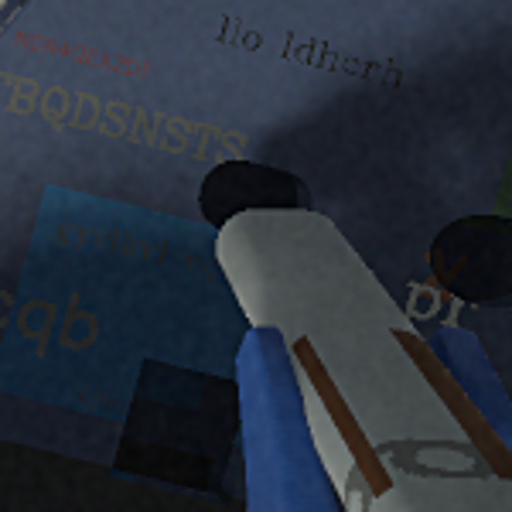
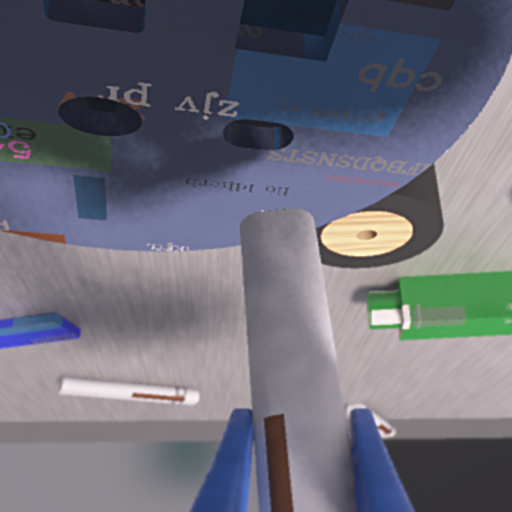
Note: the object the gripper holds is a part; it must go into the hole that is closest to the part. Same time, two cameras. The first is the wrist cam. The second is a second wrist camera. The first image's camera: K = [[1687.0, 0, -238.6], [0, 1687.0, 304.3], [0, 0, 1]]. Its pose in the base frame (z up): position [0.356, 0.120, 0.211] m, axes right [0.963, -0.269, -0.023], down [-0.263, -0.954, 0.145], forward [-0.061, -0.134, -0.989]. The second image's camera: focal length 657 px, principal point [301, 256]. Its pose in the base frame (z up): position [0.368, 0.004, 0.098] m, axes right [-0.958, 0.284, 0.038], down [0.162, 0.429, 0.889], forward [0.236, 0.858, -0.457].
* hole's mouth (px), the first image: [255, 201]
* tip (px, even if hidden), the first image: [276, 244]
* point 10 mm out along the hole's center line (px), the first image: [281, 209]
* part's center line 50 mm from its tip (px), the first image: [413, 456]
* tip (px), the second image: [276, 223]
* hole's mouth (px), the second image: [258, 135]
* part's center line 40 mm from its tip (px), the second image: [305, 473]
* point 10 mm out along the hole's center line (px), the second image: [258, 183]
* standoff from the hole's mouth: 19 mm
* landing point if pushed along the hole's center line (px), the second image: [274, 125]
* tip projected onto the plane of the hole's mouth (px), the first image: [227, 225]
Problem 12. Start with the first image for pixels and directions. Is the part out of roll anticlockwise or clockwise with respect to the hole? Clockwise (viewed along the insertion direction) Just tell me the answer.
anticlockwise
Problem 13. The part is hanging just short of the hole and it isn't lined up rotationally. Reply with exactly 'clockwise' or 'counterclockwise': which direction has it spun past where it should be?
counterclockwise
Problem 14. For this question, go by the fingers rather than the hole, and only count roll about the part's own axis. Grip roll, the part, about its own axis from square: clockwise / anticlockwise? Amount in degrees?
anticlockwise, 1°
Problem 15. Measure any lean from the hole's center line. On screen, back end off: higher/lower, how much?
Lower, 12°
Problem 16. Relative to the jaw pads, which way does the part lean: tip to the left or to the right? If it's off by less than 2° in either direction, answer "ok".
right
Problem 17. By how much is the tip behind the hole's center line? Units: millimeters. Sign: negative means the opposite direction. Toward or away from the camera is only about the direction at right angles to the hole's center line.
-2
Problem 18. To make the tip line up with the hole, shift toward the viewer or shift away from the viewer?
away
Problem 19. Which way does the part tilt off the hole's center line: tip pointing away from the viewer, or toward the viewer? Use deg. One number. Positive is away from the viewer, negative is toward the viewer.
1
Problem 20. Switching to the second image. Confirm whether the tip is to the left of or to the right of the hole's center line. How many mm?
right, 3 mm
